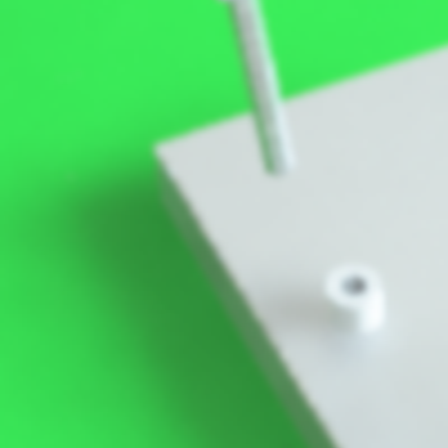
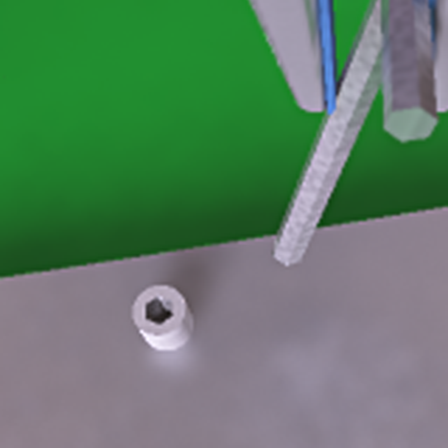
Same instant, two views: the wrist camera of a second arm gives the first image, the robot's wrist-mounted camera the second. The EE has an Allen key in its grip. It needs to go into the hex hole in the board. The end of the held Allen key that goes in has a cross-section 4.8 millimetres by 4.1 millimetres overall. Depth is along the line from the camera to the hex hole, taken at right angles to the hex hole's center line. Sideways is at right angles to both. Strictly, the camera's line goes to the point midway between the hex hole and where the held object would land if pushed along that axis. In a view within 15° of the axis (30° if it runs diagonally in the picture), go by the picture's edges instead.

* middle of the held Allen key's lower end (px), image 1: [280, 171]
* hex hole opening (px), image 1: [353, 285]
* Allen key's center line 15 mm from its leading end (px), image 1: [261, 89]
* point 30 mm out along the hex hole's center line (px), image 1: [349, 146]
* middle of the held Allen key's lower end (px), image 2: [286, 253]
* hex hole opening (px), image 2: [158, 310]
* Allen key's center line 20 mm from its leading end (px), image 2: [319, 176]
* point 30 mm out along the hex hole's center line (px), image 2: [106, 217]
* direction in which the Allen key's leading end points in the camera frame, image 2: [-0.30, 0.56, 0.77]
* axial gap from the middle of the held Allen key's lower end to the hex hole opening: 8 mm
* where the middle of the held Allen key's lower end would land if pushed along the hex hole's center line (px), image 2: [291, 275]
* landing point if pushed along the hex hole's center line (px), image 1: [283, 205]
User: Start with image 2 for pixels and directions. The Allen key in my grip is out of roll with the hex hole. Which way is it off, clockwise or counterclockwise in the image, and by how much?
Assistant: Clockwise, by 11°.
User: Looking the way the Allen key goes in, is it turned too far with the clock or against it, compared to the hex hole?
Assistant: With it
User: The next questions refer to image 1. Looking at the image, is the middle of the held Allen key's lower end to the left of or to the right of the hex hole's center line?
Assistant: left
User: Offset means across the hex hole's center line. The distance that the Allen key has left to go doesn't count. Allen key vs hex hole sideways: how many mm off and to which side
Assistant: 11 mm, left
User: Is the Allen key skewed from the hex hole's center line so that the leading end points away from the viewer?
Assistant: no
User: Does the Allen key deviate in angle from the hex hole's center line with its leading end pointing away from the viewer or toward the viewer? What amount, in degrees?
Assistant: 16 degrees toward
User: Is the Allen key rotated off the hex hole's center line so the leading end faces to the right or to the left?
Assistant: right
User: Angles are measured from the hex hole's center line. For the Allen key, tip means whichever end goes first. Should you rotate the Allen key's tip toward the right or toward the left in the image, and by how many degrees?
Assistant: Toward the left, 8°
